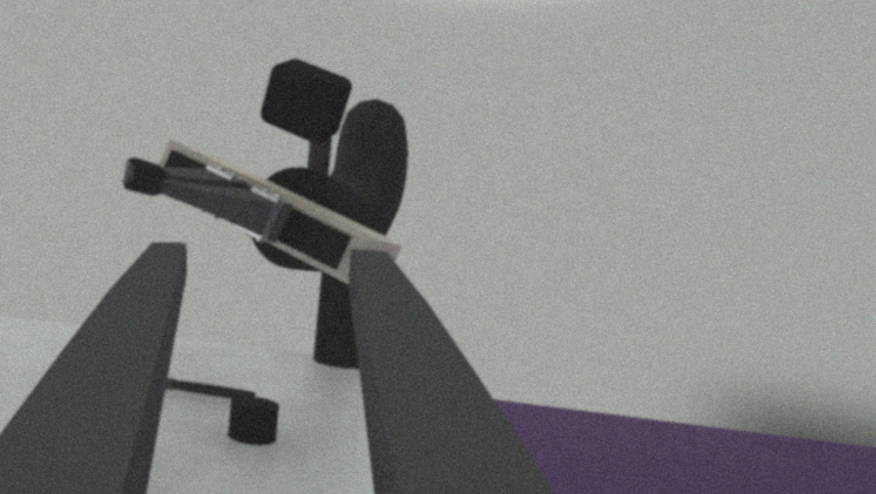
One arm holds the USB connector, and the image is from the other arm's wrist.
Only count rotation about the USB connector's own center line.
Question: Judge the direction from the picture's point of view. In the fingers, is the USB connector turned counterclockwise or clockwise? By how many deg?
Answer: Counterclockwise, 19 degrees

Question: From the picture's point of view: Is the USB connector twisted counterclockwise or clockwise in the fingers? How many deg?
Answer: Counterclockwise, 19 degrees

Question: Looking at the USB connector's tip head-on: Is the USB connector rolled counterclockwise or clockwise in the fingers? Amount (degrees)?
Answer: Counterclockwise, 19 degrees
